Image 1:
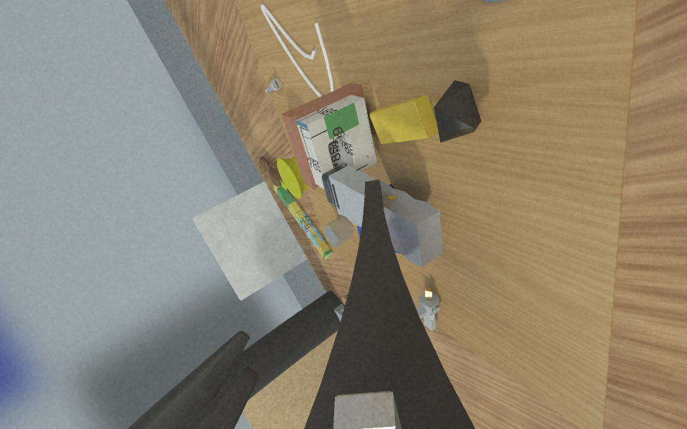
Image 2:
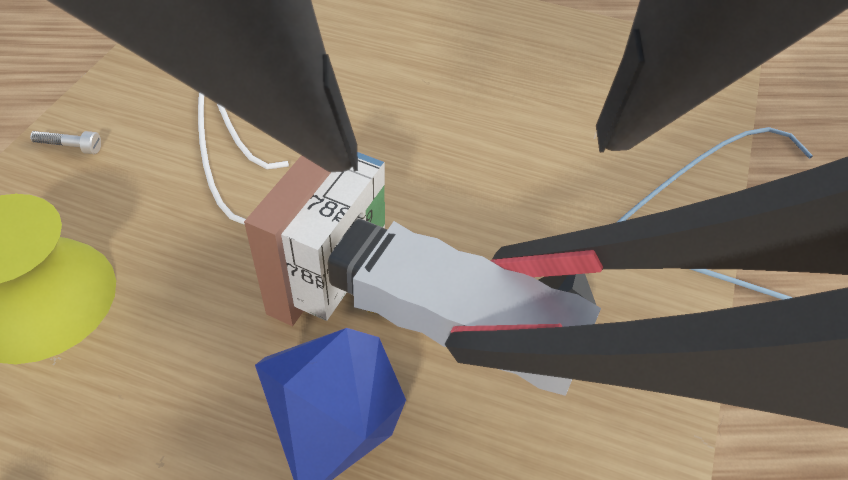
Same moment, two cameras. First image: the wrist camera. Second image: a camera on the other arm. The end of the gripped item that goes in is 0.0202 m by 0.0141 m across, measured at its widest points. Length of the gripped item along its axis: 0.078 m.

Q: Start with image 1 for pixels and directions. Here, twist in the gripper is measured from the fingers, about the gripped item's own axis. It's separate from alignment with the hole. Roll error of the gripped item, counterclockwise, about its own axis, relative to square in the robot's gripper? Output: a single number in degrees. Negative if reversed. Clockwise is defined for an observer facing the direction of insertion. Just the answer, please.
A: 0.0

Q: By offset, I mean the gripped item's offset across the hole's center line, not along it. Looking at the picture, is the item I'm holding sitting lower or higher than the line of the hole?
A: lower
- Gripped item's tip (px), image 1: (333,184)
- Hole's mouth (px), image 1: (342,154)
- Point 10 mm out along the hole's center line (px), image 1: (351,158)
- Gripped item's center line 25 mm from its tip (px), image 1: (358,198)
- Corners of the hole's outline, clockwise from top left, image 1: (327,144), (348,133), (355,164), (336,174)
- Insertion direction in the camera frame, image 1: [-0.56, -0.36, 0.75]
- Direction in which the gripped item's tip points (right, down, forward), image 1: [-0.56, -0.36, 0.75]
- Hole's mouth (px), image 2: (348,245)
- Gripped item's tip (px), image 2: (344,251)
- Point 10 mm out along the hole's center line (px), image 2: (374,256)
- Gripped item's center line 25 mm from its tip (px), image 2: (416,281)
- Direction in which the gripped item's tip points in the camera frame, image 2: [-0.90, -0.36, 0.26]
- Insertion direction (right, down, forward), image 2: [-0.90, -0.36, 0.26]
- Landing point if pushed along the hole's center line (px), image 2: (327,244)
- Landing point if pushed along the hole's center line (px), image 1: (328,181)
